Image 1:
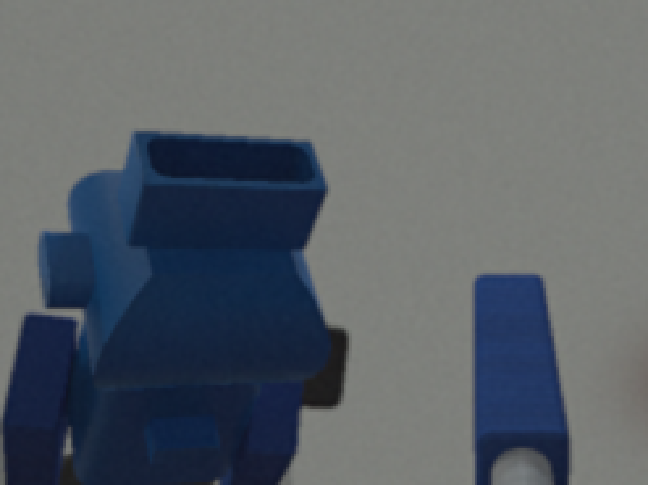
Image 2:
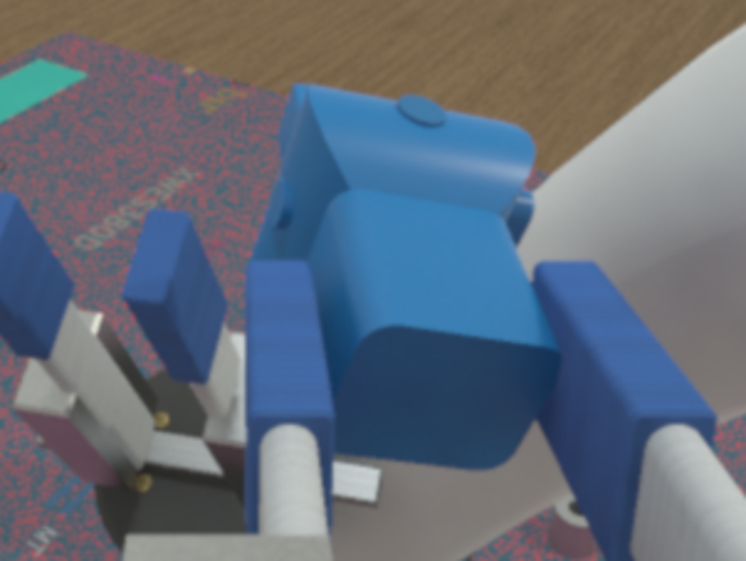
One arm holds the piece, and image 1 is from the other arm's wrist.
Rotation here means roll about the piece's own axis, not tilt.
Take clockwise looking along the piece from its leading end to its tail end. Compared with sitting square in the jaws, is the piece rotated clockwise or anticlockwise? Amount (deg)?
Anticlockwise, 15°

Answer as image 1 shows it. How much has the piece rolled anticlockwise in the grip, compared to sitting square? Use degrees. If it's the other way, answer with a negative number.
+15
